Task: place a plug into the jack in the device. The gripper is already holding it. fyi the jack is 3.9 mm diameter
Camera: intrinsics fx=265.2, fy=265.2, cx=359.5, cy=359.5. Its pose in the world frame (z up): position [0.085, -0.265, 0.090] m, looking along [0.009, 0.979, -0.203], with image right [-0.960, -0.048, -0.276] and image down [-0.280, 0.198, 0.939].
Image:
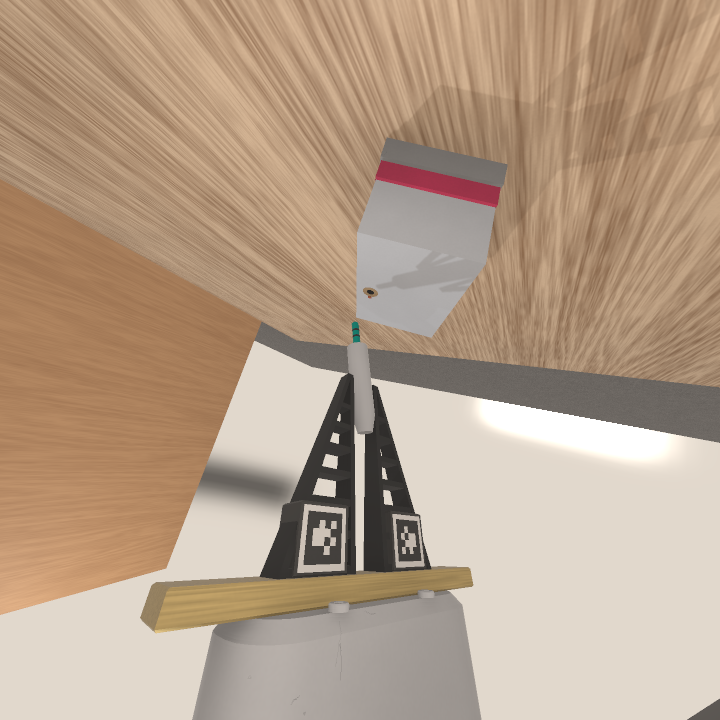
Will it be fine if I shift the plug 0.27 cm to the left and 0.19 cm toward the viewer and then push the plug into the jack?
Not yet. That move goes the wrong way. Tilt the plug's back end 19.1 degrees to the left and 12.5 degrees away from the viewer, pivoting on its tip. Move the plug 0.27 cm to the right and 0.19 cm toward the viewer. Then push it straight in.
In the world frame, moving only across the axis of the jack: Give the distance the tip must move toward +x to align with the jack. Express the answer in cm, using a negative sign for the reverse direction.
-0.28
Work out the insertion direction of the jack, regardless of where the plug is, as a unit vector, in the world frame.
[0.00, 0.08, -1.00]
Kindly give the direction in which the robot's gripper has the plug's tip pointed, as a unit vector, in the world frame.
[0.34, 0.26, -0.91]
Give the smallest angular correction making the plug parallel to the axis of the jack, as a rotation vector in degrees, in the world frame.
[-11, 20, 2]
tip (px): x=355, y=323
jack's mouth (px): x=370, y=292
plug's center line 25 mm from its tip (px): x=359, y=368
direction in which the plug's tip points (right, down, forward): [-0.08, -0.89, 0.44]
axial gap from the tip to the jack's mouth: 1.82 cm
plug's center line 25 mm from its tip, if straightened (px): x=340, y=369
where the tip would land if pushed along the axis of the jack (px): x=364, y=292
